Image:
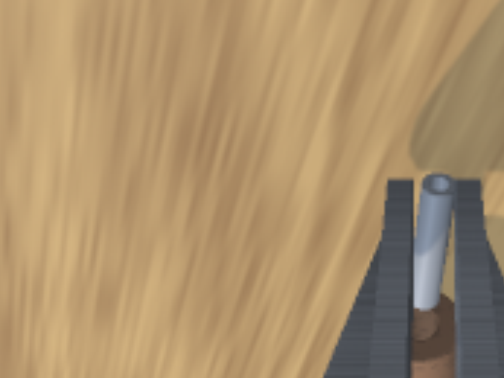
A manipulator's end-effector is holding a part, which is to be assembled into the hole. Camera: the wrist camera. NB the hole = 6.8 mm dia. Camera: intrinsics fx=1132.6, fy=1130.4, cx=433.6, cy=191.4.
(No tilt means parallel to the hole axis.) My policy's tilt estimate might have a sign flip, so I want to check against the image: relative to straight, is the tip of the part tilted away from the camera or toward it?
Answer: The tip is tilted toward the camera.

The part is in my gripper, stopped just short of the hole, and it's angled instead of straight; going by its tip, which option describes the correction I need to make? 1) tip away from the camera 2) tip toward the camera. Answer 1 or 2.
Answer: 1

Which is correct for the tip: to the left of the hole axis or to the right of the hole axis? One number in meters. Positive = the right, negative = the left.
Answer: 0.0008

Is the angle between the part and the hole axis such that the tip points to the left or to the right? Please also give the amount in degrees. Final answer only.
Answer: 7° left

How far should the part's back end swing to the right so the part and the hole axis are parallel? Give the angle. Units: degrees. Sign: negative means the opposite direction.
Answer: -7

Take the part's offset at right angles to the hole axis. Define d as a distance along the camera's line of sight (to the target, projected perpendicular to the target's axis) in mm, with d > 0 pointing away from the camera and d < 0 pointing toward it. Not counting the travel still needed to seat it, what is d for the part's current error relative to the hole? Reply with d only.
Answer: 1.4

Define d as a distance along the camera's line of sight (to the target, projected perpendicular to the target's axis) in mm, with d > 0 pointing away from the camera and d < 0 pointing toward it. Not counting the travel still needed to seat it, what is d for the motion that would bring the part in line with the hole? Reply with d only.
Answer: -1.4
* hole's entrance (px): (420, 323)
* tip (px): (423, 297)
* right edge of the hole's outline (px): (437, 323)
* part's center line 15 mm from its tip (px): (431, 241)
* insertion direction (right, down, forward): [0.01, 0.61, 0.79]
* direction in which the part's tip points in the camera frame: [-0.11, 0.74, 0.66]
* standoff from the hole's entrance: 0.0077 m
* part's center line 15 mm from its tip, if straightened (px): (421, 253)
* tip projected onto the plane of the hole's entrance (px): (423, 317)
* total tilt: 13°
